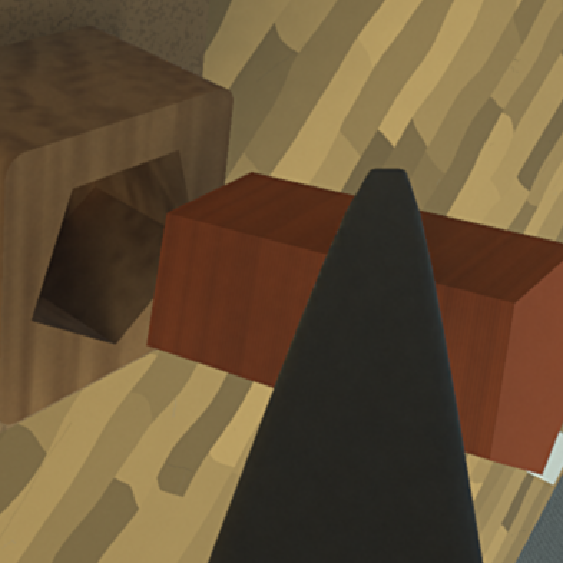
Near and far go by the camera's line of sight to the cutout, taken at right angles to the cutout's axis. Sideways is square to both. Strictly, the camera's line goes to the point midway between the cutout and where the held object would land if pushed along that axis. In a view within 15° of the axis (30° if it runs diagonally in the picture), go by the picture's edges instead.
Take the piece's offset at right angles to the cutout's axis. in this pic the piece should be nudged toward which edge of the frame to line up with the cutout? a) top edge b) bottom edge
b
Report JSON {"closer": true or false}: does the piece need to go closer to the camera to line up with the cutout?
{"closer": true}
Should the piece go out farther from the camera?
No
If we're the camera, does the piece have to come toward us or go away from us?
toward us
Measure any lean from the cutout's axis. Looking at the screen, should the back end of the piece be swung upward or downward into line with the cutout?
downward
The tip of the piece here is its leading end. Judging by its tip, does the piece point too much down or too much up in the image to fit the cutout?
down
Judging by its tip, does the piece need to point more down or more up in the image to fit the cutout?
up
